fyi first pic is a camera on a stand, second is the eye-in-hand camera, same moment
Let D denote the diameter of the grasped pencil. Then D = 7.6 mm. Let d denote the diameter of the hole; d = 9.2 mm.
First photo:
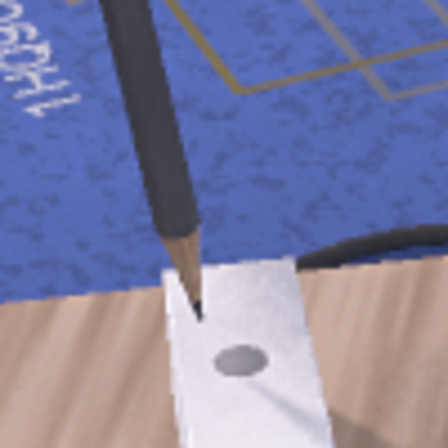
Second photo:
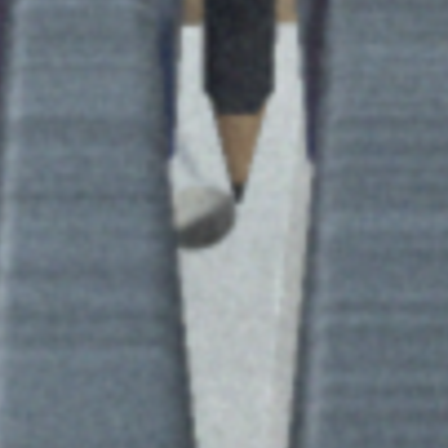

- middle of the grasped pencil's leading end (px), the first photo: (200, 320)
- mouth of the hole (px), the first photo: (240, 361)
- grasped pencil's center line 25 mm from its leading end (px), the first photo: (169, 191)
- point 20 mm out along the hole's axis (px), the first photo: (233, 260)
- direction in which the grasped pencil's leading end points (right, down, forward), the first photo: [0.19, 0.86, 0.48]
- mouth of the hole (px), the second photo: (197, 217)
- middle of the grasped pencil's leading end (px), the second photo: (238, 201)
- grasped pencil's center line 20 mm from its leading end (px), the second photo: (238, 76)
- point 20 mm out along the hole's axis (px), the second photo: (172, 88)
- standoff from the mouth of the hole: 6.5 mm
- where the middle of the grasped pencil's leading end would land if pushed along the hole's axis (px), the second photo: (245, 242)
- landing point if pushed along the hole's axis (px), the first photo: (203, 353)

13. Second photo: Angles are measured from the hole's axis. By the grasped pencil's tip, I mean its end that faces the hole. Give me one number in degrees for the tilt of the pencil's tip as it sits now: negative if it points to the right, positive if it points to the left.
+6°

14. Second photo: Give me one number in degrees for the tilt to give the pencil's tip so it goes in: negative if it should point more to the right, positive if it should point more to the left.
-6°

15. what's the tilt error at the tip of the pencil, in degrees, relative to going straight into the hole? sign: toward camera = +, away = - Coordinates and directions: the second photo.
-5°

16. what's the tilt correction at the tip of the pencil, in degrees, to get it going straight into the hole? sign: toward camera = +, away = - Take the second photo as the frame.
+5°

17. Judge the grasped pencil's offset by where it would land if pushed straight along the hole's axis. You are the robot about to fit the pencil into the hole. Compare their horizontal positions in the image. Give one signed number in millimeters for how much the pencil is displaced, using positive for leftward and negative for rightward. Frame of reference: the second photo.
-4.8 mm

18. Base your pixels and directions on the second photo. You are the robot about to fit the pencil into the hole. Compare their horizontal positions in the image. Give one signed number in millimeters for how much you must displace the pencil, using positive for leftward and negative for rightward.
+4.8 mm

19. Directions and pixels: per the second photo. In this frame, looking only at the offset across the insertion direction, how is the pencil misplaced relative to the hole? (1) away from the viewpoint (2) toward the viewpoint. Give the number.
2
